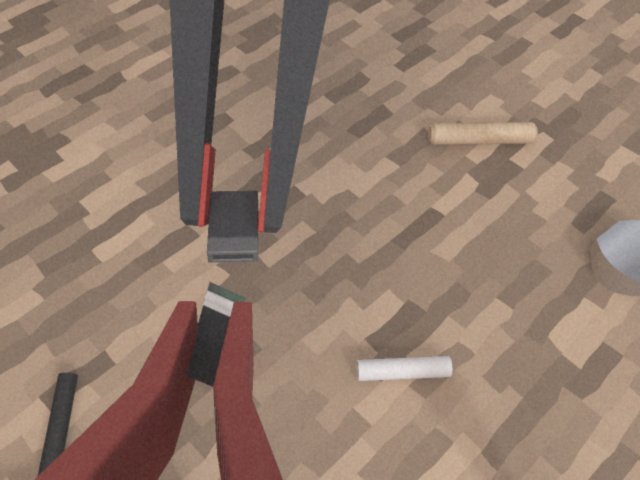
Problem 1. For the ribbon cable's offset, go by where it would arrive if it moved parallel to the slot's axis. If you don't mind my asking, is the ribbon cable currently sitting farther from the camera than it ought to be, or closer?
closer

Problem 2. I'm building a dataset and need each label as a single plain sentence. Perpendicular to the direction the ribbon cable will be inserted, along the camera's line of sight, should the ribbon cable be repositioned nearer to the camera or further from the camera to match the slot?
It should be repositioned further from the camera.

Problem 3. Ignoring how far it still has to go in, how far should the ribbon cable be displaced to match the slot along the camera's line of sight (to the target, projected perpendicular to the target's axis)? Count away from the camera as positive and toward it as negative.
+11.5 mm

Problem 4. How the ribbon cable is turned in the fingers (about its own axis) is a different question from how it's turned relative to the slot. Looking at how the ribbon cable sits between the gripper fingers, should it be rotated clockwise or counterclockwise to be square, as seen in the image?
Counterclockwise

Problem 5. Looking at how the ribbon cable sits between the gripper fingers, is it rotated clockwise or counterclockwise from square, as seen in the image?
Clockwise

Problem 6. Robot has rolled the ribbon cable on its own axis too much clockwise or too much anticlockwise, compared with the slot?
clockwise

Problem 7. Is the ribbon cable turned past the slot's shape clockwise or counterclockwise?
clockwise

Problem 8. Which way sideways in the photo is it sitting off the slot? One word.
left

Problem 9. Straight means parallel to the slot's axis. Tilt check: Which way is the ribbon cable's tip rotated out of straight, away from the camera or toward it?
The tip is rotated 21° away from the camera.

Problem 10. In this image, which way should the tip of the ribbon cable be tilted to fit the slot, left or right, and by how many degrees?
Left, 6 degrees

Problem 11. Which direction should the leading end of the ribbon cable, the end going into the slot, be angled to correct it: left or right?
left
